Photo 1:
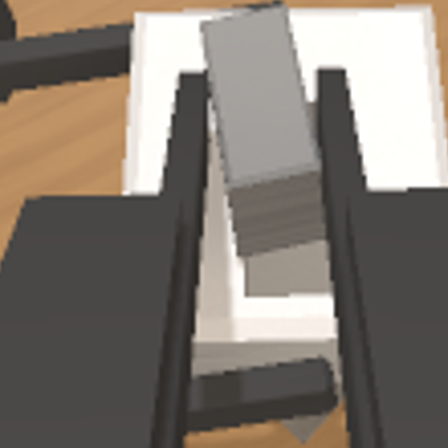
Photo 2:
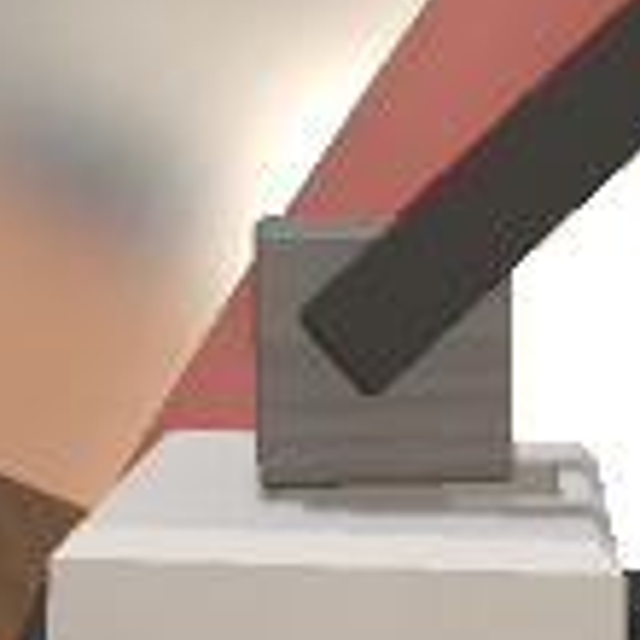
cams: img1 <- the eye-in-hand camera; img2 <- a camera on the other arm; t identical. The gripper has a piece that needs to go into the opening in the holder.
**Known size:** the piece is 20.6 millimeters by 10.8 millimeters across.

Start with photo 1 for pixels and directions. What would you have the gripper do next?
Tilt the piece's back end 2° to the right, pivoting on its leading end. Roll it 10° clockwise, as seen from its back end. Move the piece 4 mm to the right and 3 mm nearer to the camera. Then push it straight in.

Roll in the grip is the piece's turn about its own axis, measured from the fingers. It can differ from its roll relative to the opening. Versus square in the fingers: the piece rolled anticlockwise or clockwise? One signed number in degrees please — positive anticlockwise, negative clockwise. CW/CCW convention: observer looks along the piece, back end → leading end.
+10
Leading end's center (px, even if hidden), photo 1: (265, 167)
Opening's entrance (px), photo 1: (300, 193)
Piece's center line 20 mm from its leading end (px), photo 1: (258, 91)
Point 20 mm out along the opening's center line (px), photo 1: (303, 120)
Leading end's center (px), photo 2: (381, 471)
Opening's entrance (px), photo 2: (417, 476)
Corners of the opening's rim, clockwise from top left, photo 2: (286, 455), (556, 462), (561, 498), (266, 490)
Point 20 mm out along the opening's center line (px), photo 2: (418, 238)
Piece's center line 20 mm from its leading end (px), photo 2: (380, 228)
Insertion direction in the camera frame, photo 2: [-0.01, 1.00, -0.09]
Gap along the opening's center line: 1 mm
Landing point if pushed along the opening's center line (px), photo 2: (381, 486)
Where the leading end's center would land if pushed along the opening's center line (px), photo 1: (266, 172)

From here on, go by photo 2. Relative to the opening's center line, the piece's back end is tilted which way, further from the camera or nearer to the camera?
Nearer

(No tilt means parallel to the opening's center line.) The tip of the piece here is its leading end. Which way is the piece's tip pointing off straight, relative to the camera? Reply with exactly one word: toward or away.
away

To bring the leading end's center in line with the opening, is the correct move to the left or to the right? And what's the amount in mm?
Right, 3 mm

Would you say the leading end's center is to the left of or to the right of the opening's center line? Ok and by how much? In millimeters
Left, 3 mm
